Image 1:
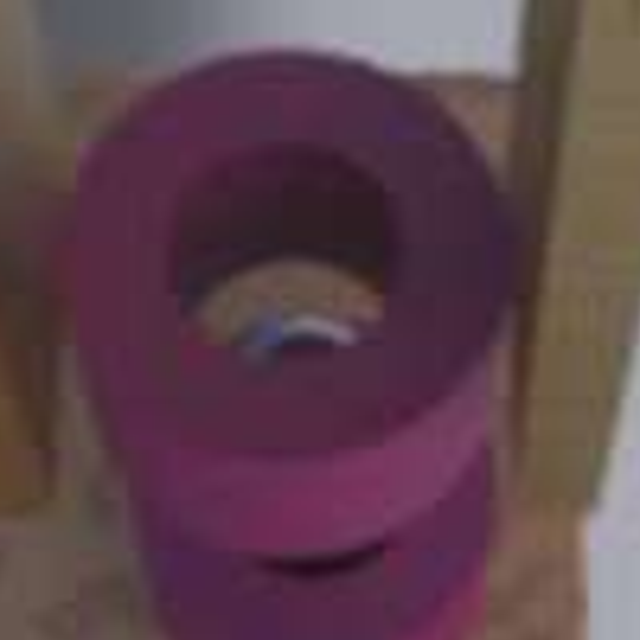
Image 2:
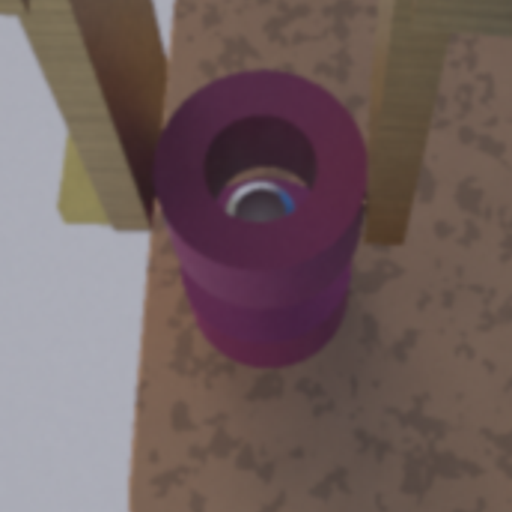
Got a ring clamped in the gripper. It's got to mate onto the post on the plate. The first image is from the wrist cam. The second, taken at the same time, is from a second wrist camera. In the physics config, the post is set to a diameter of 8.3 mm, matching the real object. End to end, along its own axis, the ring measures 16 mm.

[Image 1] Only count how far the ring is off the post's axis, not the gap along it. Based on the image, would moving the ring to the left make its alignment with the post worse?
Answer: Yes
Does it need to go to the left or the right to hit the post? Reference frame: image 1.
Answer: right
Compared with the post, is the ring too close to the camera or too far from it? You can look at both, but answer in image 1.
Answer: Too far
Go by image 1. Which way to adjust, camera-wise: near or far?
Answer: Near.
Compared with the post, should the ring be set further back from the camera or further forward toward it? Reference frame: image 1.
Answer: Further forward
